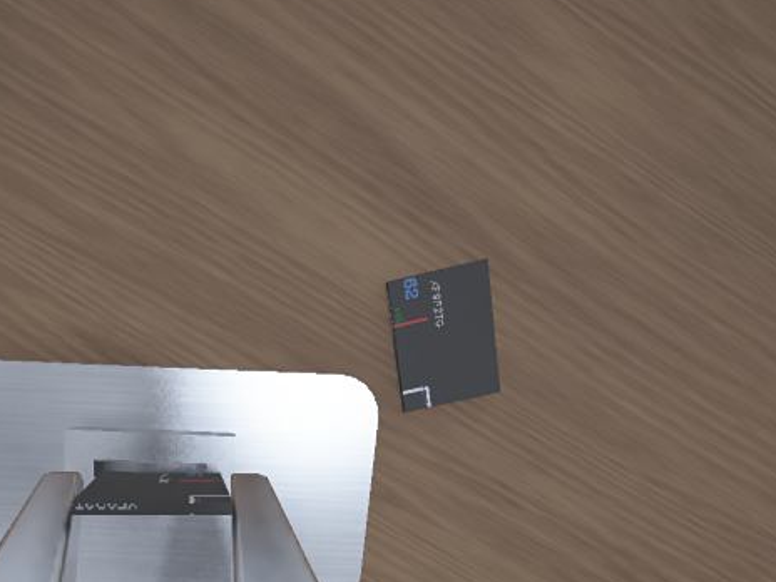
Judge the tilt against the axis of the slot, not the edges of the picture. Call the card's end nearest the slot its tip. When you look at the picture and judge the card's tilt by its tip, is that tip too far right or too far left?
The tip is too far left.

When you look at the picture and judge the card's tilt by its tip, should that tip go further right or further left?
The tip should go further right.

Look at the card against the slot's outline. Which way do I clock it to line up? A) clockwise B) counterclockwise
A

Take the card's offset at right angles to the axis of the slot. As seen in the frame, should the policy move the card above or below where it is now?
Below

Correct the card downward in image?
Yes

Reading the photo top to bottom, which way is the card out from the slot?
Toward the top

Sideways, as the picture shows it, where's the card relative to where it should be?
Too far right
